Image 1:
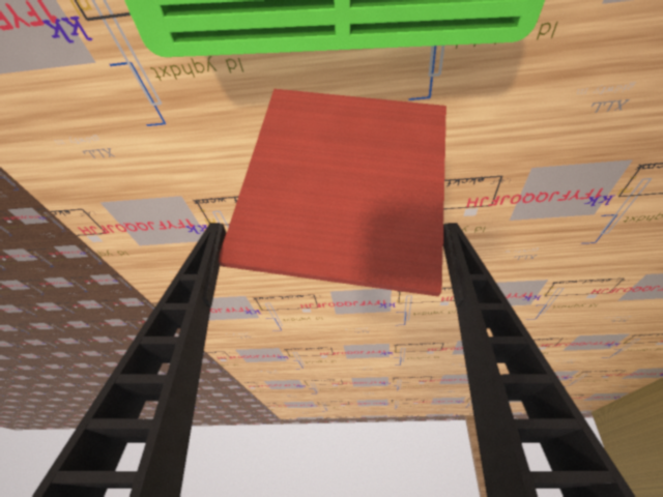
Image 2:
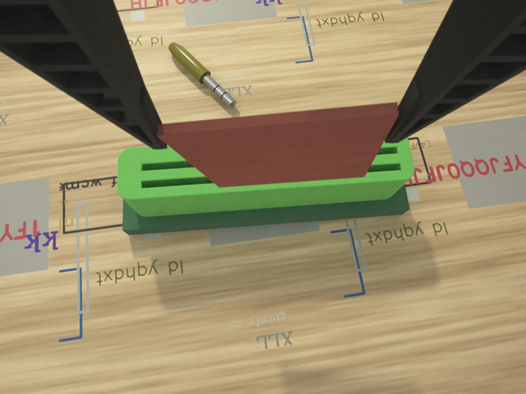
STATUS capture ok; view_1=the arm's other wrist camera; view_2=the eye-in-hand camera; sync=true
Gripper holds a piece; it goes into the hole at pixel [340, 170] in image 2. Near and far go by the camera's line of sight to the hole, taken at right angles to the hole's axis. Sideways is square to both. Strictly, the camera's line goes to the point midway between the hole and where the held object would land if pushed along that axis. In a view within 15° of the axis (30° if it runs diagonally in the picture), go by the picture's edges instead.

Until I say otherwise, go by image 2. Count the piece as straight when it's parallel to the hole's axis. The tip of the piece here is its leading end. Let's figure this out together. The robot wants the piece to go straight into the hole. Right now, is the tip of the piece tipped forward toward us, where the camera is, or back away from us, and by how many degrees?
Back away from us, 11 degrees.

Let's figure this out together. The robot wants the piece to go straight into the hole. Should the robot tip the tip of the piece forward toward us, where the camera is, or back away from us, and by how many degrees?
Forward toward us, 11 degrees.

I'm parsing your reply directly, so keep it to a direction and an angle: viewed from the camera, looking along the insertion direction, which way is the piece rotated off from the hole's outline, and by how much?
clockwise 2°

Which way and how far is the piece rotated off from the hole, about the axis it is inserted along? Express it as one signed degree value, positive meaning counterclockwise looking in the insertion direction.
-2°

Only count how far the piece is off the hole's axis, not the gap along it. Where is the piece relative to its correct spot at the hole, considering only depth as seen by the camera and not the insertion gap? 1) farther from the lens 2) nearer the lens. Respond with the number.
2

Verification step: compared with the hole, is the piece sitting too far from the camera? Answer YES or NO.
NO

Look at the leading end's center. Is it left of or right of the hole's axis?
Left

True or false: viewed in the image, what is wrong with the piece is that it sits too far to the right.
False

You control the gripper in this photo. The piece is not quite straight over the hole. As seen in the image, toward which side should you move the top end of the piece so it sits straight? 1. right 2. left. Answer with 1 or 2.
1

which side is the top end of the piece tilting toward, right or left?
left
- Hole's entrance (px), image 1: (433, 26)
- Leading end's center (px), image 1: (358, 100)
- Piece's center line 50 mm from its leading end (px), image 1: (339, 205)
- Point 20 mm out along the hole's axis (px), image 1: (442, 51)
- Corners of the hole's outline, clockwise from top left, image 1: (350, 24), (520, 16), (517, 27), (350, 34)
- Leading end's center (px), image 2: (290, 178)
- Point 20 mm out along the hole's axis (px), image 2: (348, 155)
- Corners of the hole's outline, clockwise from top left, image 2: (278, 171), (400, 163), (401, 169), (279, 178)
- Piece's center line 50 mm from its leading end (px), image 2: (281, 147)
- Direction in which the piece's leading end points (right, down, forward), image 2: [0.13, 0.17, 0.98]
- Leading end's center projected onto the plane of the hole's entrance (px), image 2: (285, 197)
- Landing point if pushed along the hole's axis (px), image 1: (355, 61)
